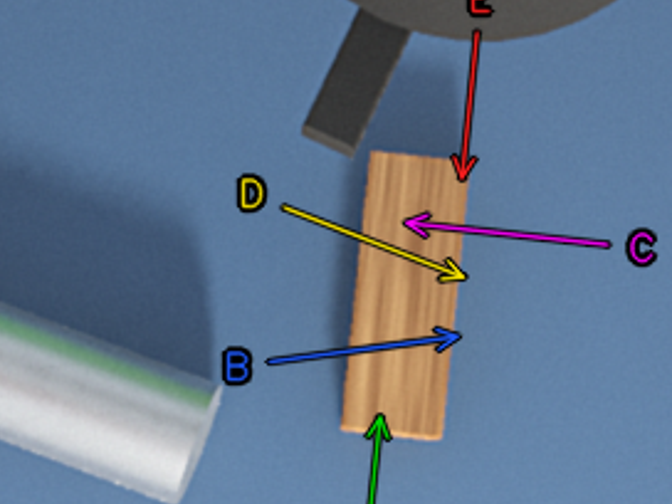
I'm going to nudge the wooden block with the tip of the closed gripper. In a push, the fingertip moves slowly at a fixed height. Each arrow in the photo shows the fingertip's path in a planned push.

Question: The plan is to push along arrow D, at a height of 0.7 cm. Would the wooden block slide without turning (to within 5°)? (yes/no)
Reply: no
